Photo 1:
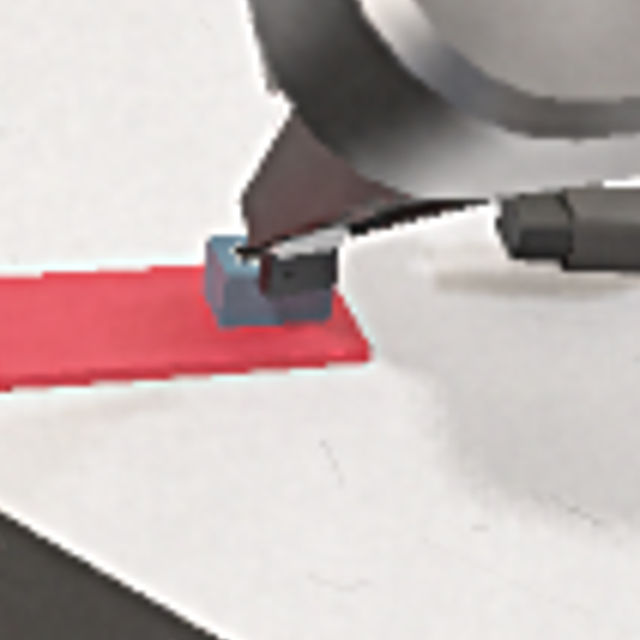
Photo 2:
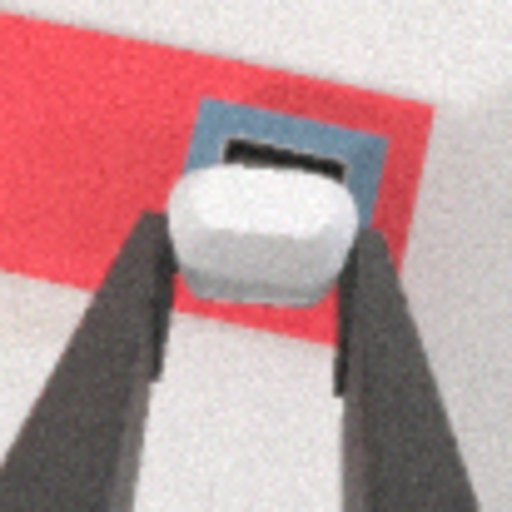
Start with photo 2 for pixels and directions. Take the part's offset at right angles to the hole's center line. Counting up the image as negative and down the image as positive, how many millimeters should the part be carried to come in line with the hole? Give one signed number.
-14 mm
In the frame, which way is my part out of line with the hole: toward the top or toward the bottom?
bottom
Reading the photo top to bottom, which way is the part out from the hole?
Toward the bottom
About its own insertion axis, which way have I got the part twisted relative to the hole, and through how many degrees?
Counterclockwise, through 8.1 degrees.
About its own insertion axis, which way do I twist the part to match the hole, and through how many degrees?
Clockwise, through 8.1 degrees.
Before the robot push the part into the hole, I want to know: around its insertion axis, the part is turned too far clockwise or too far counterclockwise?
Too far counterclockwise
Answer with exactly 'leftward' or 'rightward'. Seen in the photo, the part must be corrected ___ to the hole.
rightward
